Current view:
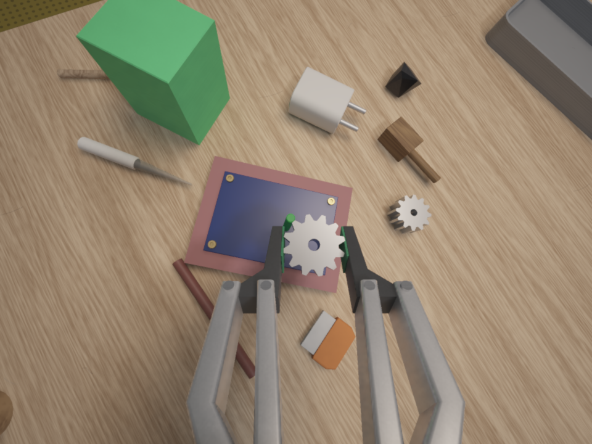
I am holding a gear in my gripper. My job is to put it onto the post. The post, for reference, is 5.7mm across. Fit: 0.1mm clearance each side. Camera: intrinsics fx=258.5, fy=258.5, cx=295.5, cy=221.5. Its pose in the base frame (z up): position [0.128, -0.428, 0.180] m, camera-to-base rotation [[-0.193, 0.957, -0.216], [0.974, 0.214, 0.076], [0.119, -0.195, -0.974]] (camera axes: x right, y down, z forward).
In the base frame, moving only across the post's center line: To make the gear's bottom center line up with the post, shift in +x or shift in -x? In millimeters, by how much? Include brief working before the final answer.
Move right ≈ -9.7 mm, along [-0.19, 0.98, 0.00]
Move down in the image ≈ -20.0 mm, along [0.98, 0.19, 0.00]
x: -9.7 × -0.19 + -20.0 × 0.98 = -17.8 mm
Answer: 17.8 mm -x
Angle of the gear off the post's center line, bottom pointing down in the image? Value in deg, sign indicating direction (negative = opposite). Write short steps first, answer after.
Bottom at [312, 246]
10 mm back along its center line: [313, 245]
If it were straight, that would be at [315, 244]
The difference has a component of 1.1 px down in the image
At about 1.97 px/mm, that's 1.1 / 1.97 = 0.6 mm
Its back end leans asin(0.6 / 10) = 3° that way, so its bottom points up in the image
Answer: -3
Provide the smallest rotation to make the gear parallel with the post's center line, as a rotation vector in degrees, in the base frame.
[-6, -4, 0]
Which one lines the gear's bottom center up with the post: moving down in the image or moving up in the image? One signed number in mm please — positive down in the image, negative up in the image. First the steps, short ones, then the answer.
Bottom at [312, 246], post at [290, 217]
Gap along the axis ≈ 19.9 mm
Pushed straight on, it lands at [306, 249]
Its miss has a component of 31.6 px down in the image
Scale that way ≈ 1.58 px/mm
Offset = 31.6 / 1.58 = 20.0 mm
Answer: -20.0
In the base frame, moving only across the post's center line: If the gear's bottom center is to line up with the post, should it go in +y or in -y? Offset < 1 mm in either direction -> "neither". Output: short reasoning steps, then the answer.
Move right ≈ -9.7 mm, along [-0.19, 0.98, 0.00]
Move down in the image ≈ -20.0 mm, along [0.98, 0.19, 0.00]
y: -9.7 × 0.98 + -20.0 × 0.19 = -13.3 mm
Answer: -y
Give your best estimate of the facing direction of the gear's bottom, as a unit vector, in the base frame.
[-0.08, 0.11, -0.99]
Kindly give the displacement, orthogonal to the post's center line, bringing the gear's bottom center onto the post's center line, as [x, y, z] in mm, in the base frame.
[-17.7, -13.4, 0.0]
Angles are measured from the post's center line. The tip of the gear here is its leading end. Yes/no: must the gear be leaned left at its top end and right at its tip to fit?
no
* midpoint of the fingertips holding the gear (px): [312, 235]
